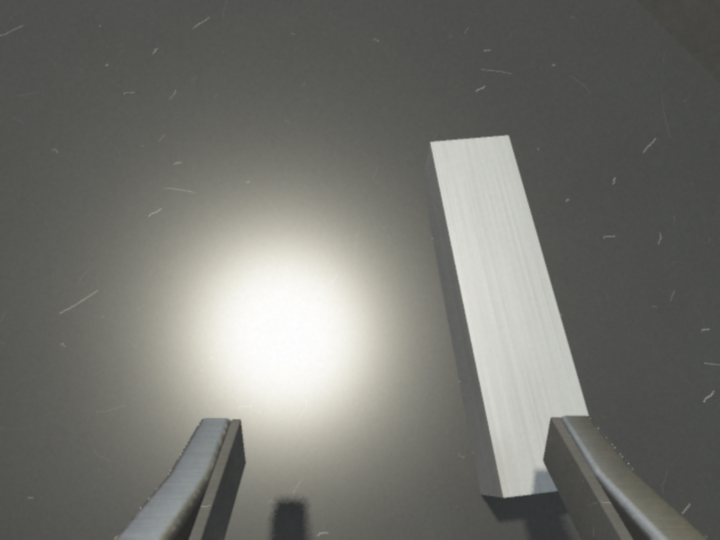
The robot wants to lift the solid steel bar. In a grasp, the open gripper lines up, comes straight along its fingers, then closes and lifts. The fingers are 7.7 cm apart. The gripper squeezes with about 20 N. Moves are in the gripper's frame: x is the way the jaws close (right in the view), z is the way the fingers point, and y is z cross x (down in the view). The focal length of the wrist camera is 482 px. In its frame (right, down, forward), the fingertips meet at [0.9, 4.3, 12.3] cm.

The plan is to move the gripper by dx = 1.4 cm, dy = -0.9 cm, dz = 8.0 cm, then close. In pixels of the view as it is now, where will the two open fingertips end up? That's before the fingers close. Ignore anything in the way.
[318, 283] and [509, 282]

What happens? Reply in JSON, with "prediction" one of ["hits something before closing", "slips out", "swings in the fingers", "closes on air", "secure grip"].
{"prediction": "hits something before closing"}
